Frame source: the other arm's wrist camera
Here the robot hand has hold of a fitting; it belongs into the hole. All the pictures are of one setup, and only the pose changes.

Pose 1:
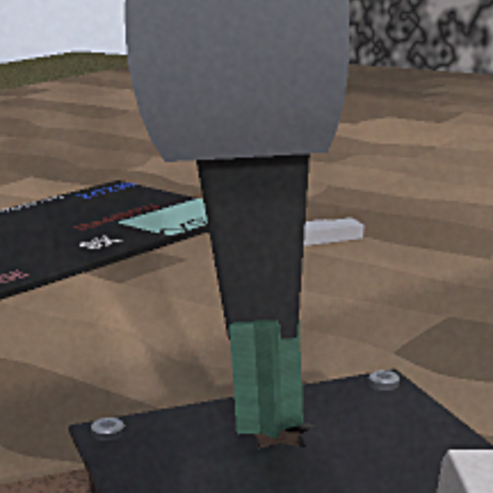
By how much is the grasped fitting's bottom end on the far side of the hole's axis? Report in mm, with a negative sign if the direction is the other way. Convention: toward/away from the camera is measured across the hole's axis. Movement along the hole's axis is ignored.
-1.1
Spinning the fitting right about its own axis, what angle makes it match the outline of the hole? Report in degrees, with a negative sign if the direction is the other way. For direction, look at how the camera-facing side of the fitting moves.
27
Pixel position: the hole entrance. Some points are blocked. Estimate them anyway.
(277, 431)

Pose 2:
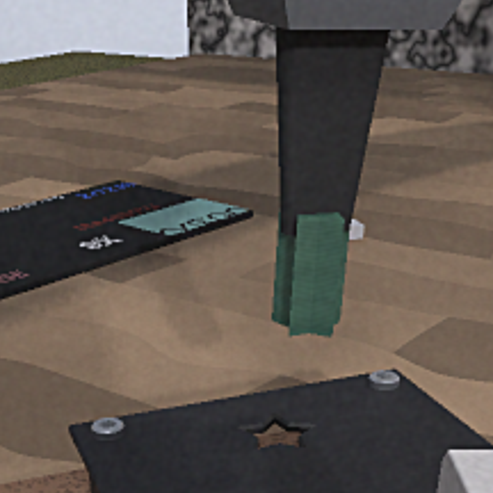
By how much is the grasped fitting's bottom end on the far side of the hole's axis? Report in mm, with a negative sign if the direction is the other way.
4.0
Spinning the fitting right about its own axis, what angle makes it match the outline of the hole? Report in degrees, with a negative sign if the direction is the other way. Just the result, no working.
0
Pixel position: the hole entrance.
(277, 431)

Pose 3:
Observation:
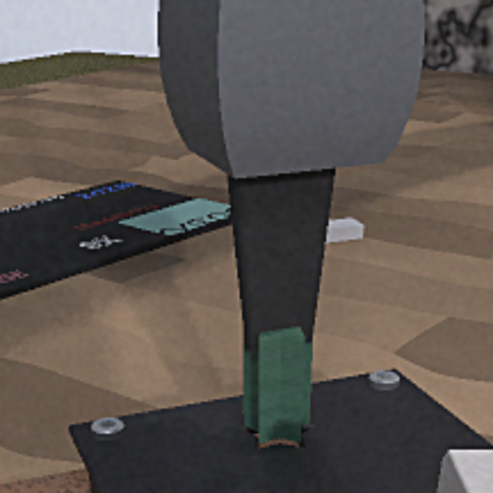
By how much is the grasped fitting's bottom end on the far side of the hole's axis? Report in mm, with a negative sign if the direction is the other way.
0.0
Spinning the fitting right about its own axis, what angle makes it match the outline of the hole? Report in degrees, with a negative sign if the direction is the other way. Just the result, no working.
0
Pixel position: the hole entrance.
(277, 431)
